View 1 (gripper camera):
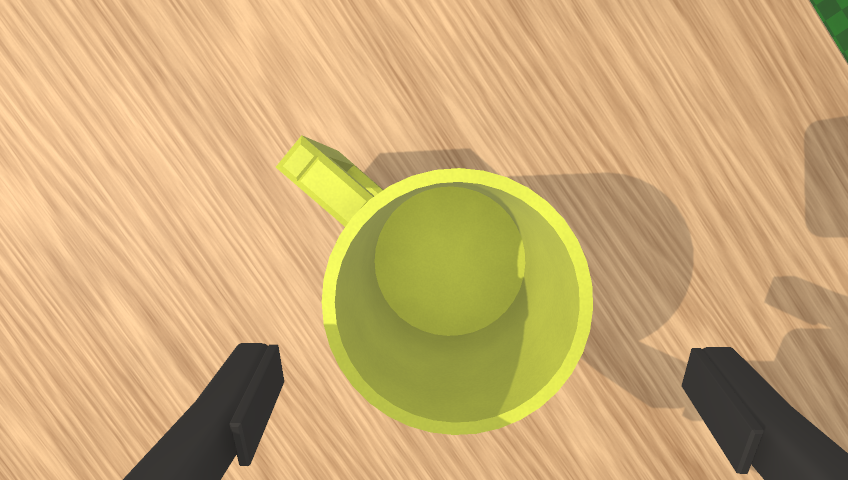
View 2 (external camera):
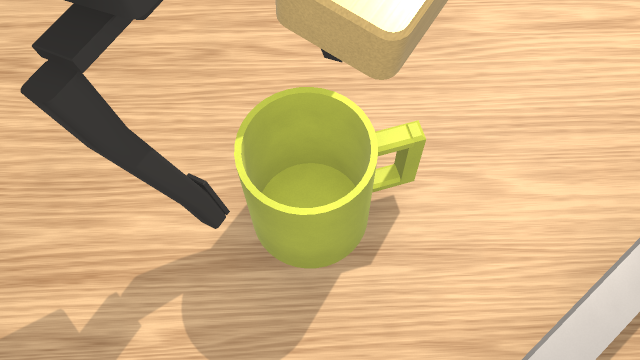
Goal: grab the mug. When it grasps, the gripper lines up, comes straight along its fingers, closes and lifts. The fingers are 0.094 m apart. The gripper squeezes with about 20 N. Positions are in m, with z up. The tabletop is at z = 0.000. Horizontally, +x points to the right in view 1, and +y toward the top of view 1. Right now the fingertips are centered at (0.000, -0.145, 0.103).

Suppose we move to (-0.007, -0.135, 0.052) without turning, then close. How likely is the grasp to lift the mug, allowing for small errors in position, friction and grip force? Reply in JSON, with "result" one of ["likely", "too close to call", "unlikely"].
{"result": "likely"}
